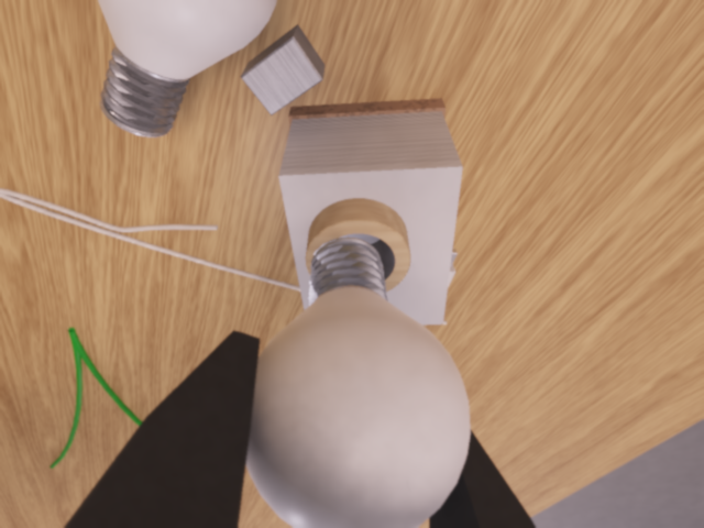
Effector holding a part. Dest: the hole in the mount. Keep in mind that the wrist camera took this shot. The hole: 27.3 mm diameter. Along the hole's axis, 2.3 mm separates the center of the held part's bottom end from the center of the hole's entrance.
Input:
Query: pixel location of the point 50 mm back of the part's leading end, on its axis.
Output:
(352, 382)

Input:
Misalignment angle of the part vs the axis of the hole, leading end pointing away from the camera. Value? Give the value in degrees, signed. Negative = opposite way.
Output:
1

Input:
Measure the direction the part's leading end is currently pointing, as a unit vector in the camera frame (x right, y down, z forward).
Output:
[-0.05, -0.65, 0.76]

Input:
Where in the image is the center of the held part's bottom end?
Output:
(346, 263)

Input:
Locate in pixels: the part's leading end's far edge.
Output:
(346, 287)

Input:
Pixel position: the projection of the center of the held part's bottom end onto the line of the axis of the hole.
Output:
(358, 267)

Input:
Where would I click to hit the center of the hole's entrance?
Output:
(358, 263)

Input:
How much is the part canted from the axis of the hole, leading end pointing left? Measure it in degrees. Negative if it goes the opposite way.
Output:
3

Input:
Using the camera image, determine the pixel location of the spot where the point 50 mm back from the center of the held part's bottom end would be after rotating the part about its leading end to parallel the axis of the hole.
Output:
(344, 385)

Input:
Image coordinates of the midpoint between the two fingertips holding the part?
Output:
(351, 375)

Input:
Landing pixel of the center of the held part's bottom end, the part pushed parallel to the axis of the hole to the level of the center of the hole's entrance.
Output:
(346, 259)

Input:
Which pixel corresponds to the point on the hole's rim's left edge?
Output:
(321, 263)

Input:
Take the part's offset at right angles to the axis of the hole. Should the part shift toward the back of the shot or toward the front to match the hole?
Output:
Toward the back

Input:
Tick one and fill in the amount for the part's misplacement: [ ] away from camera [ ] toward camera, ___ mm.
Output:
Toward camera, 2 mm

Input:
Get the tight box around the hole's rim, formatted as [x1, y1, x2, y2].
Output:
[321, 233, 395, 289]
